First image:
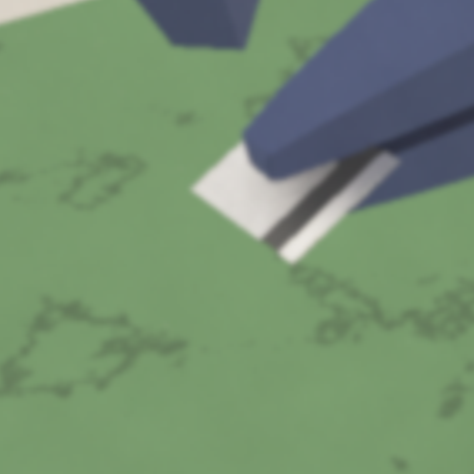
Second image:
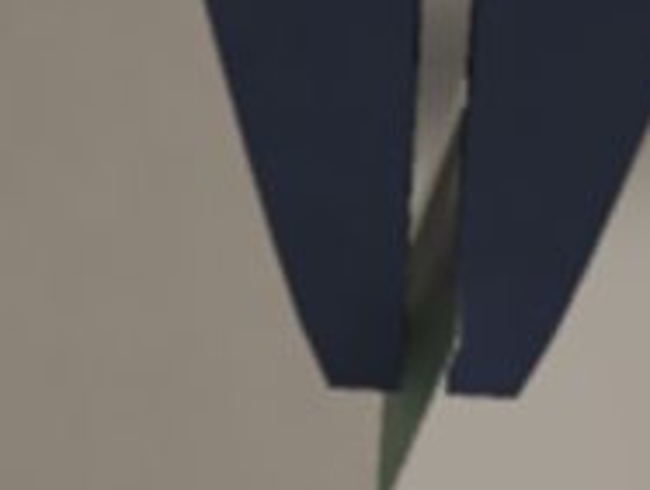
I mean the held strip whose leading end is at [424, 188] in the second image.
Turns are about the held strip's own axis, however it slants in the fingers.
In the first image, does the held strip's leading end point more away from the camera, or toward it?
toward

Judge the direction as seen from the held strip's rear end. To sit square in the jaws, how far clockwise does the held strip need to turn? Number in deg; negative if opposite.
-13
